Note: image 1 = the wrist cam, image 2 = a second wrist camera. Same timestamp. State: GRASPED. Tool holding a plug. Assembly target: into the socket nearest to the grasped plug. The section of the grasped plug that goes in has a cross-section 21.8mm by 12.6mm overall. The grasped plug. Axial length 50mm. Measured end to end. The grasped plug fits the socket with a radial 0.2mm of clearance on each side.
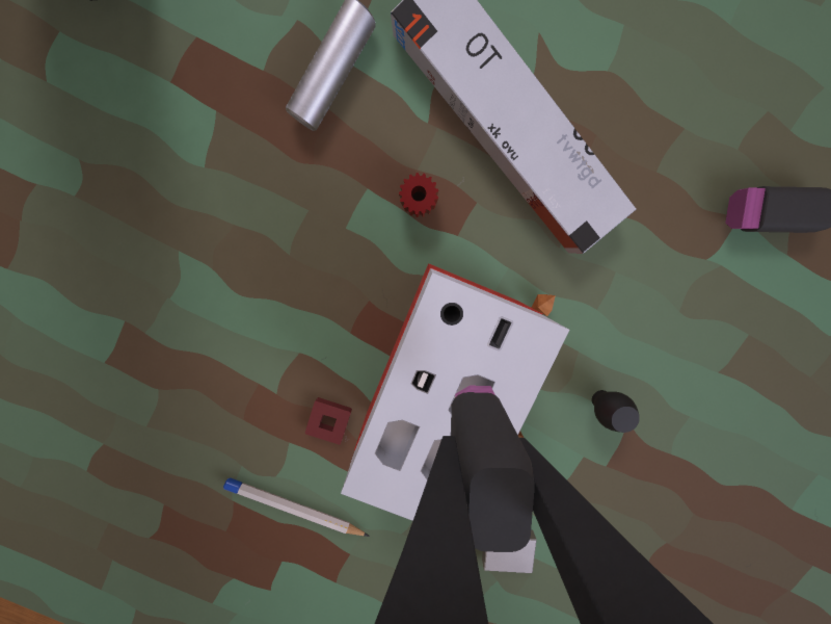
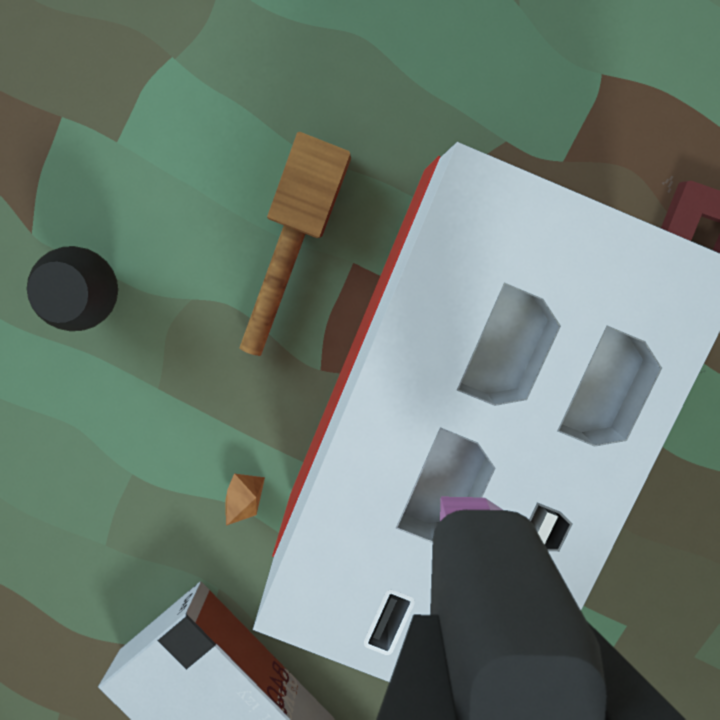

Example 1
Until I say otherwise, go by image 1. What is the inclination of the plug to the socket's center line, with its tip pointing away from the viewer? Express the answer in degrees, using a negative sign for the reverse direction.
-1

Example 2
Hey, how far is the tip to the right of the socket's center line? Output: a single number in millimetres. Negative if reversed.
-1.0

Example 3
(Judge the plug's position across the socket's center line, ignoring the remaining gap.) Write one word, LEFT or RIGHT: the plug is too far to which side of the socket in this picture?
LEFT

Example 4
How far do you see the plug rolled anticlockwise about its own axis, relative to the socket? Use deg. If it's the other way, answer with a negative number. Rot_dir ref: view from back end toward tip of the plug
21

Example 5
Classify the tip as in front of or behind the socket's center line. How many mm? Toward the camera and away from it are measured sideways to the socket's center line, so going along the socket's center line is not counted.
In front, 4.5 mm

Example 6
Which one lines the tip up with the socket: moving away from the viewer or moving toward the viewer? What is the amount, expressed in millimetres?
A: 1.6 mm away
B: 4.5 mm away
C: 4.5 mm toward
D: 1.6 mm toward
B

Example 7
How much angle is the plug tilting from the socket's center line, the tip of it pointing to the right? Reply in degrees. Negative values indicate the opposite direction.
0
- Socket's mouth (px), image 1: [469, 399]
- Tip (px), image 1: [471, 413]
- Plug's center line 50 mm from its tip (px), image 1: [500, 510]
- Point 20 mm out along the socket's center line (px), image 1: [476, 421]
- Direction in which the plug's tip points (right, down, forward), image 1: [0.01, -0.18, 0.98]
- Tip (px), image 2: [474, 557]
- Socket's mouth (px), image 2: [448, 490]
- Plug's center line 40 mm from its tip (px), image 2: [517, 692]
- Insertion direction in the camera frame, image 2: [0.01, -0.17, 0.99]
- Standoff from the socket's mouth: 22.7 mm
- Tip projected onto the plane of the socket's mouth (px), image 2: [459, 509]
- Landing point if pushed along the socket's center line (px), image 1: [464, 390]

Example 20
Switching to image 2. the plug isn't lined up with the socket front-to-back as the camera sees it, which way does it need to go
forward, toward the camera

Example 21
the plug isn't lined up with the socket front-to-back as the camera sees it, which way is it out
back, away from the camera
